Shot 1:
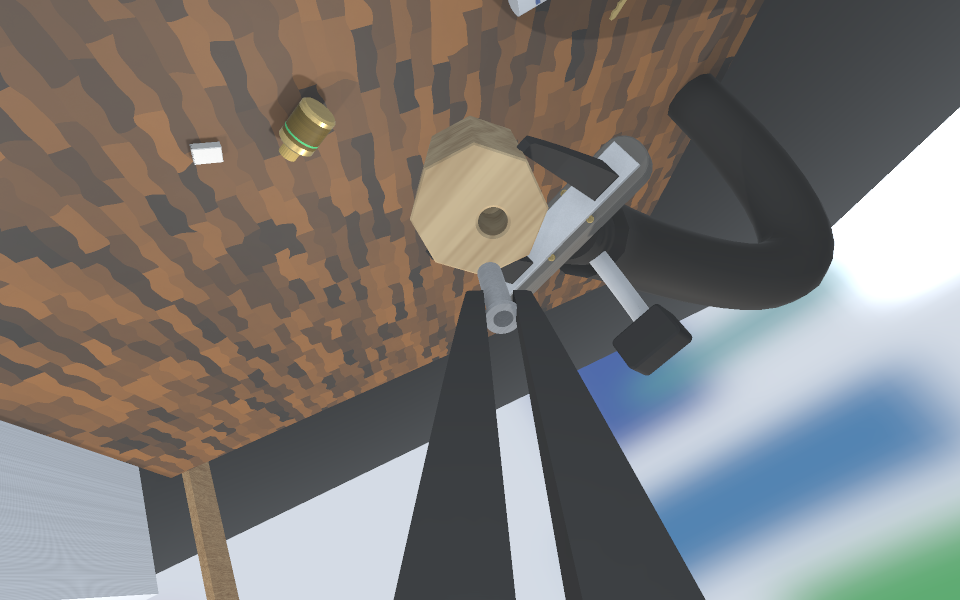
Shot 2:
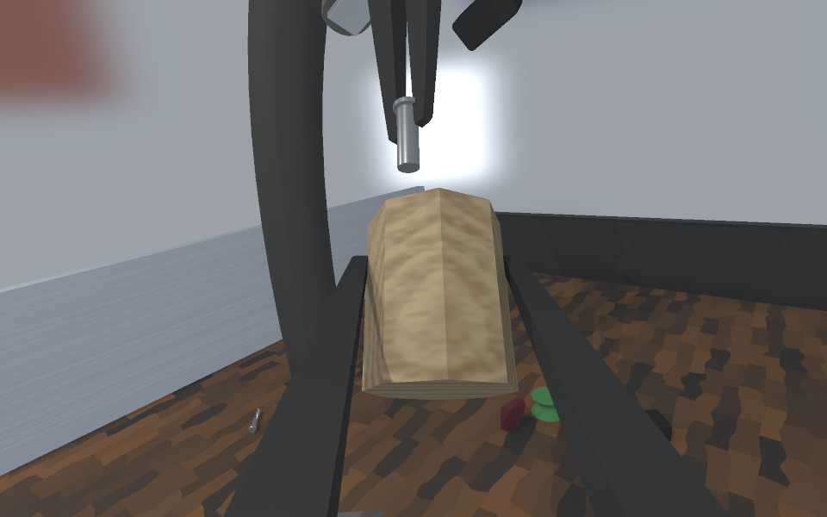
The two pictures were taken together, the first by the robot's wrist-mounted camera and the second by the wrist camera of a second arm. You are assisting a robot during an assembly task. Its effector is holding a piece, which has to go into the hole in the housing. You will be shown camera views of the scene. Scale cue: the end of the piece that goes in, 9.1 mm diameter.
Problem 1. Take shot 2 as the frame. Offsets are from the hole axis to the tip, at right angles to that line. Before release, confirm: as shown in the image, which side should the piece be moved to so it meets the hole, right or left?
Right
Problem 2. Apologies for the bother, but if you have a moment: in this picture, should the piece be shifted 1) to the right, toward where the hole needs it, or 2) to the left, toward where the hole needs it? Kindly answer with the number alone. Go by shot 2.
1
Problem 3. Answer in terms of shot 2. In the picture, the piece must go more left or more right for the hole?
More right
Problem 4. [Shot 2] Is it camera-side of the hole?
Yes.
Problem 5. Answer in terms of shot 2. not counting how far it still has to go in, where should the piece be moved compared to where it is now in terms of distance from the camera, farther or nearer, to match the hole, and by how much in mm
farther, 7.5 mm
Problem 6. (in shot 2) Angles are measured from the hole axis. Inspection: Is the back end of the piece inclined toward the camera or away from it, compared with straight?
The back end is inclined 8° toward the camera.
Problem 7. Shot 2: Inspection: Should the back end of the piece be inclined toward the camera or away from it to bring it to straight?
The back end should be inclined 8° away from the camera.
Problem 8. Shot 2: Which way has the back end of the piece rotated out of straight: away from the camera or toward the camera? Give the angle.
Toward the camera, 8°
